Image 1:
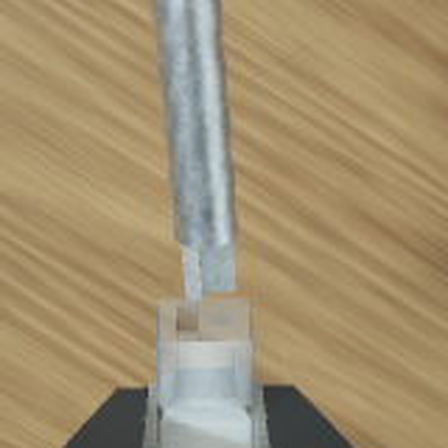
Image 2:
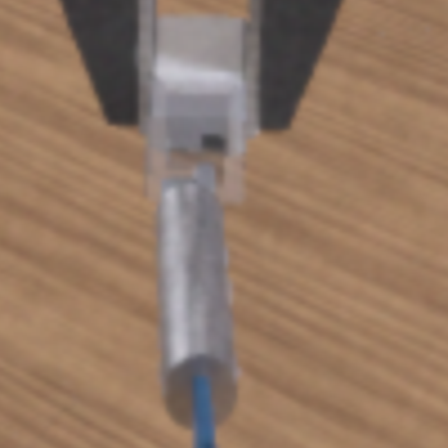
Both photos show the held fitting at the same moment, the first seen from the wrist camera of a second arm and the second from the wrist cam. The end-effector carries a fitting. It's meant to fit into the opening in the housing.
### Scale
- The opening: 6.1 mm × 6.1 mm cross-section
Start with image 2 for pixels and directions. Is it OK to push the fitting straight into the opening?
Not yet. Tilt the fitting's rear end 4° left, pivoting on its leading end. Move the fitting 0.7 mm right and 1.3 mm toward the camera. Then push it straight in.
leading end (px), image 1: x=211, y=289
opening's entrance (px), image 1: x=204, y=318
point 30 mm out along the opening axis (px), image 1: x=200, y=44
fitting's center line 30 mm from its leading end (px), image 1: x=187, y=12
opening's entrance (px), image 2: x=195, y=160
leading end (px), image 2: x=186, y=185
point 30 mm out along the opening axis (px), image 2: x=185, y=338
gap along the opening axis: 2.9 mm
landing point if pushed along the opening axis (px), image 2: x=187, y=170
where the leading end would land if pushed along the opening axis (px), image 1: x=211, y=313
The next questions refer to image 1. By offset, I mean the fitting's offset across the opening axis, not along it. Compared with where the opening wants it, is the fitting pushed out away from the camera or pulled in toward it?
Pushed out
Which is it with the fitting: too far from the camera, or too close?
Too far from the camera, 1.2 mm.
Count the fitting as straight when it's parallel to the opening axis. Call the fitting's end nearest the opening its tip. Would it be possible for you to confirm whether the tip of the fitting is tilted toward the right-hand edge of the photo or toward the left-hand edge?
It is tilted toward the right-hand edge.
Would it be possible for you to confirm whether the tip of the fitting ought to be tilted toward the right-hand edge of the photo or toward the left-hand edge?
It ought to be tilted toward the left-hand edge.
